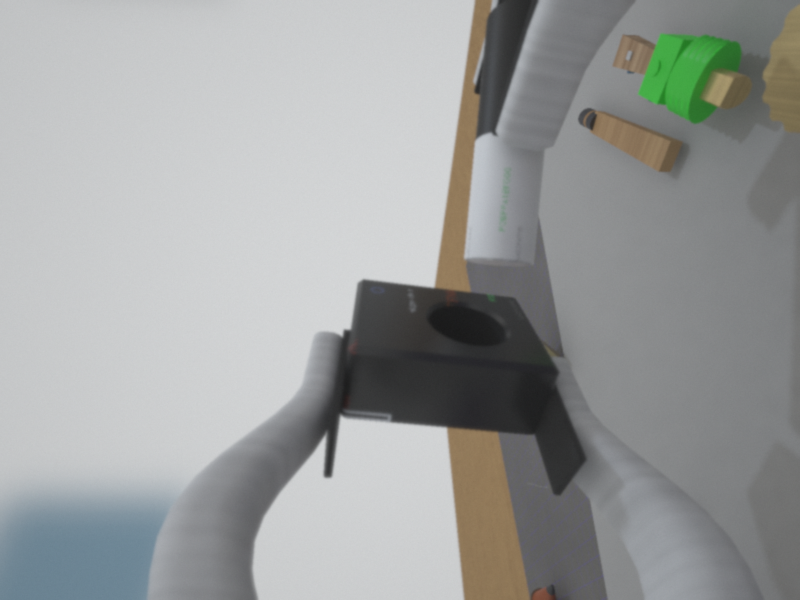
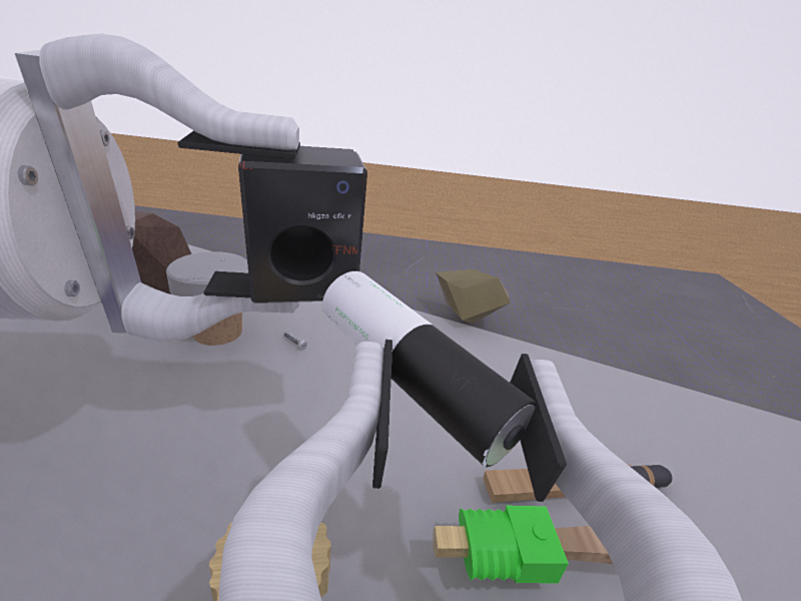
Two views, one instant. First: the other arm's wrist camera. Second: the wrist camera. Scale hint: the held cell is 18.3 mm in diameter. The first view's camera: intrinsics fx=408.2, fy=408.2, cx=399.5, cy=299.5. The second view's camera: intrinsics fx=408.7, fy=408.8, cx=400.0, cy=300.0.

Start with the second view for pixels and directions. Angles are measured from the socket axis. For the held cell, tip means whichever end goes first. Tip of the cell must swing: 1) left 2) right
2

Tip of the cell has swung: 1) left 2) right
1

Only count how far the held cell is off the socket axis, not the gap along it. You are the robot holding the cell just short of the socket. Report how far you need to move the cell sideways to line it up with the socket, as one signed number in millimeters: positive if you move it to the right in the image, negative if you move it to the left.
-11.6 mm

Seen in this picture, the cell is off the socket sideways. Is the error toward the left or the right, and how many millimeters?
Toward the right, 11.6 mm

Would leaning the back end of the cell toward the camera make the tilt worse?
No

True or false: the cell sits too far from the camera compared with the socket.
True

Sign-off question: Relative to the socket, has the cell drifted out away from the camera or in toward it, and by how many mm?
Out away from the camera, 10.0 mm
